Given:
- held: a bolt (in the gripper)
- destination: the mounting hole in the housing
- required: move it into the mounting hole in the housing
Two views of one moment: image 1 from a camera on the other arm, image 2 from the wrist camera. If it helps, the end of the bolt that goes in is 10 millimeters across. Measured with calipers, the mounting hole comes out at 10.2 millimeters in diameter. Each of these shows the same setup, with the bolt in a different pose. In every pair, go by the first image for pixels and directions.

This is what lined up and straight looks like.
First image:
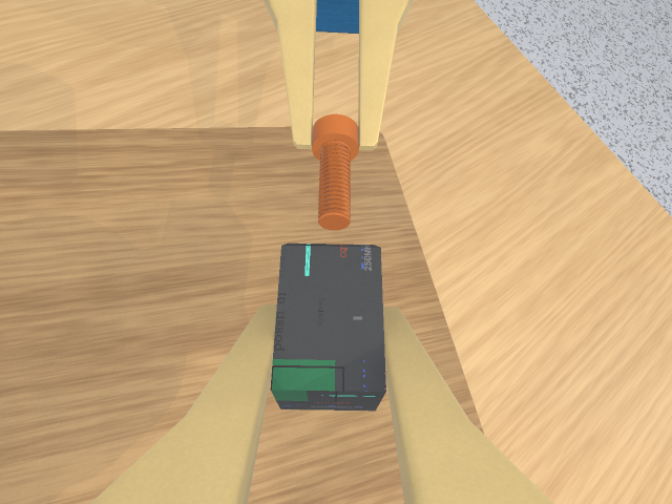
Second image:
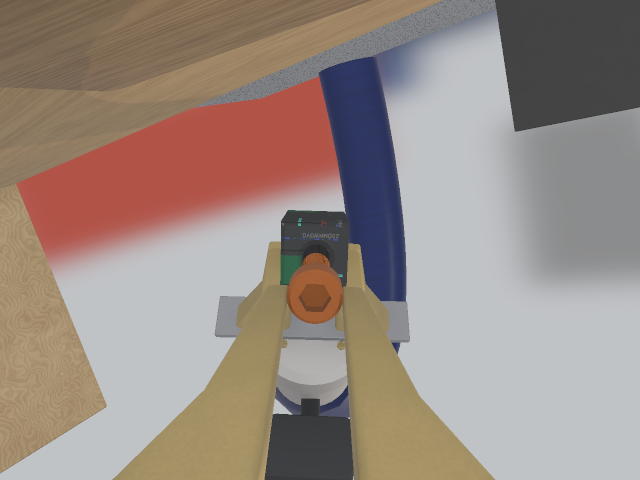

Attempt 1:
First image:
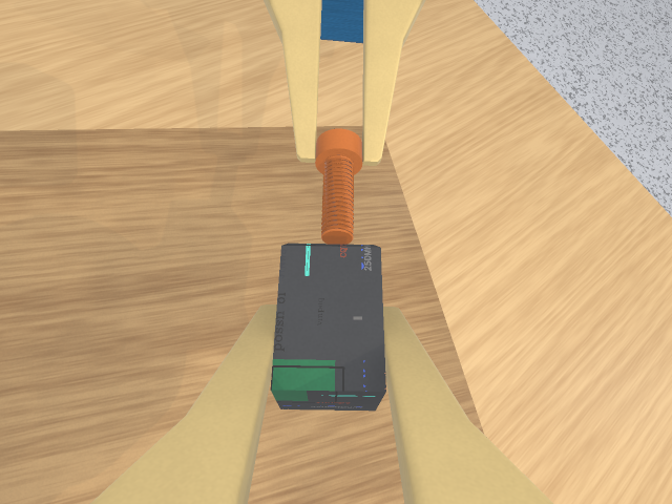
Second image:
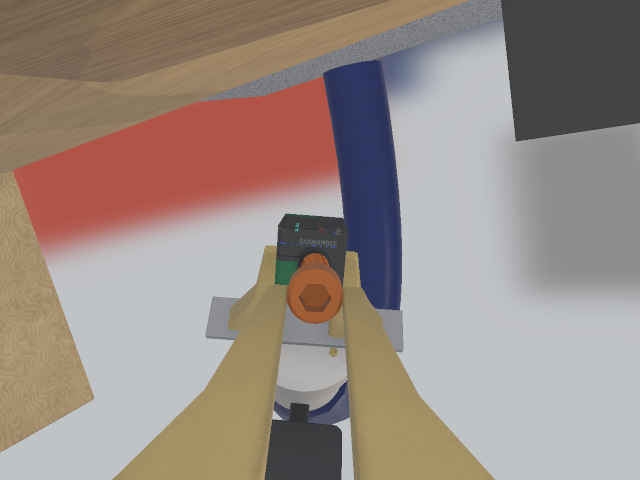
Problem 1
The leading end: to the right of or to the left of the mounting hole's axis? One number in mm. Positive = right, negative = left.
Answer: +1.0
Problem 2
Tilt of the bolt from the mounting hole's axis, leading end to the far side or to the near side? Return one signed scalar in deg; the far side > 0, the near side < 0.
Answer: -0.2
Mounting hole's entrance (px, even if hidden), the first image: (333, 261)

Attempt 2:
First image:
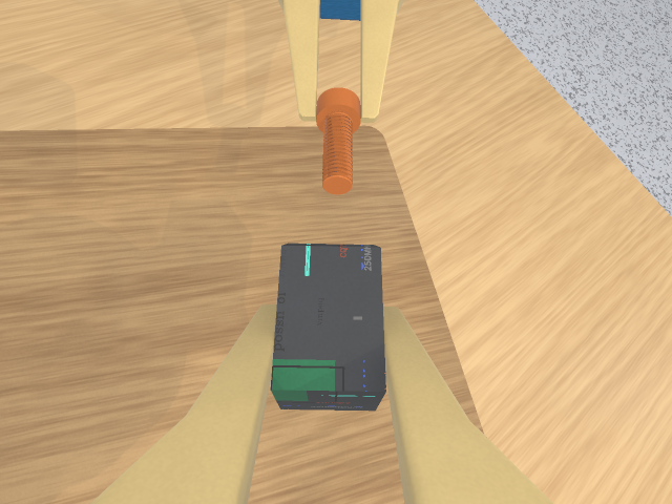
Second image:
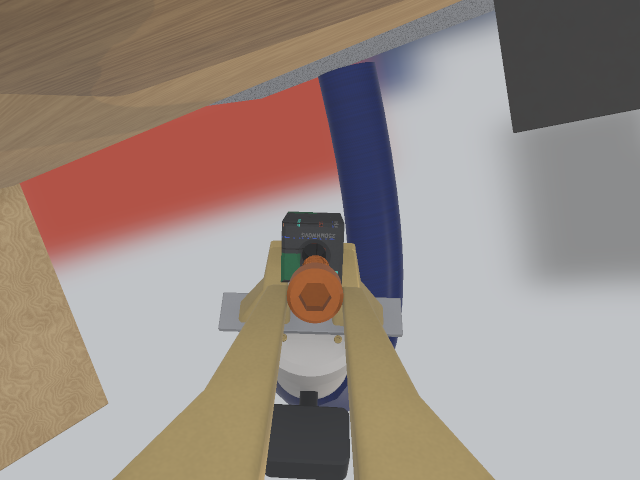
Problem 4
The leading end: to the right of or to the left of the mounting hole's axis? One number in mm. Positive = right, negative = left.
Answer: +0.9
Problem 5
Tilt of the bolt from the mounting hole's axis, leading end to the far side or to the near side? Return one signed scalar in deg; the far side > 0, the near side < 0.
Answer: -1.8
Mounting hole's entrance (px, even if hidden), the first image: (333, 261)

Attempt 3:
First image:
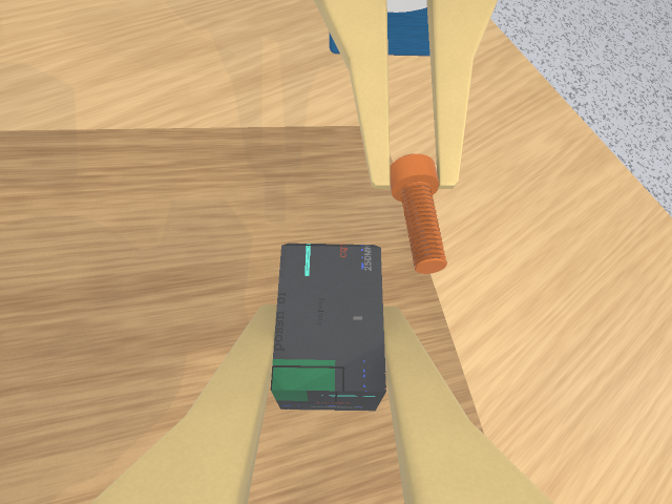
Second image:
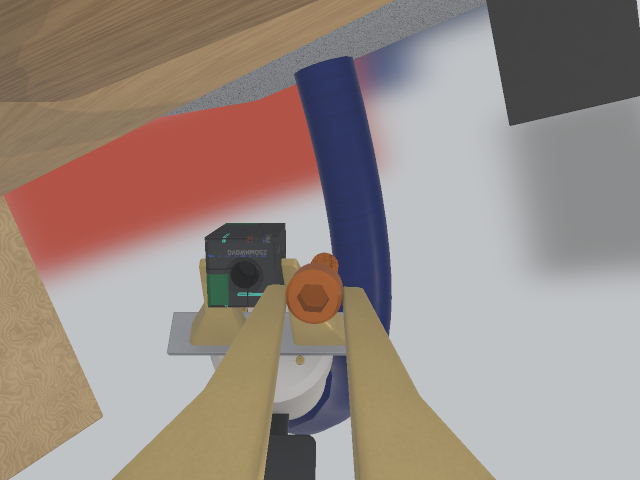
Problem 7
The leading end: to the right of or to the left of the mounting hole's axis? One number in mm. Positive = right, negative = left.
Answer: +28.1
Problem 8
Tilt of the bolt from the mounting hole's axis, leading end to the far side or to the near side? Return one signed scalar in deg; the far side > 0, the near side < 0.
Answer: +1.0
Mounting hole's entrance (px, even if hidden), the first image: (333, 261)
